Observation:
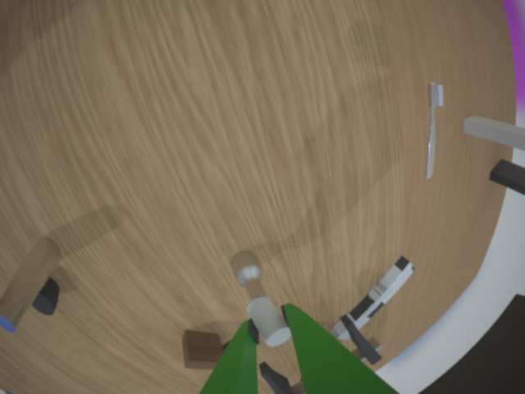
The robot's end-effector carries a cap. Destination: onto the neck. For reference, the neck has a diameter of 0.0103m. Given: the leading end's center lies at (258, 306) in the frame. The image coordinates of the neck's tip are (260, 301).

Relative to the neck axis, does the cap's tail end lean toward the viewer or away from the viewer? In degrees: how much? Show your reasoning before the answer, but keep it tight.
Leading end at (258, 306)
20 mm back along its center line: (273, 328)
If it were straight, that would be at (269, 331)
The difference has a component of 0.2 px toward the viewer
At about 0.91 px/mm, that's 0.2 / 0.91 = 0.2 mm
Its tail end leans asin(0.2 / 20) = 1° that way, so its leading end points away from the viewer
=> Toward, 1 deg
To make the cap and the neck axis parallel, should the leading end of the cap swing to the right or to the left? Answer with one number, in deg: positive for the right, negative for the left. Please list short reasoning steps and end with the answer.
Leading end at (258, 306)
20 mm back along its center line: (273, 328)
If it were straight, that would be at (269, 331)
The difference has a component of 4.9 px to the right
At about 1.82 px/mm, that's 4.9 / 1.82 = 2.7 mm
Its tail end leans asin(2.7 / 20) = 8° that way, so its leading end points to the left
=> +8
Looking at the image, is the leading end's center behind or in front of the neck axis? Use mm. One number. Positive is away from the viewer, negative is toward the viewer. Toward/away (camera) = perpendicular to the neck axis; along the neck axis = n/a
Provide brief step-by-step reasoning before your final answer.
Leading end at (258, 306), neck at (260, 301)
Gap along the axis ≈ 3.0 mm
Pushed straight on, it lands at (257, 302)
Its miss has a component of 0.3 px away from the viewer
Scale that way ≈ 1.0 px/mm
Offset = 0.3 / 1.0 = 0.3 mm
=> +0.3
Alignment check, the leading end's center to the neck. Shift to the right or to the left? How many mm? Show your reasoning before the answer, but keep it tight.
Leading end at (258, 306), neck at (260, 301)
Gap along the axis ≈ 3.0 mm
Pushed straight on, it lands at (257, 302)
Its miss has a component of 3.4 px to the left
Scale that way ≈ 1.62 px/mm
Offset = 3.4 / 1.62 = 2.1 mm
=> Right, 2.1 mm
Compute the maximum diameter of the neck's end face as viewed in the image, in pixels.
17 px
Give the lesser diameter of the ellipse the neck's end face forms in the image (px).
10 px
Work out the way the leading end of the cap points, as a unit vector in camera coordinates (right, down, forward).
[-0.43, -0.30, 0.85]
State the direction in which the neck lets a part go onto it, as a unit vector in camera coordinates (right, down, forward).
[-0.31, -0.36, 0.88]
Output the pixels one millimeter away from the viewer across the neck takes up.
1.0
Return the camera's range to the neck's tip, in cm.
14.5 cm
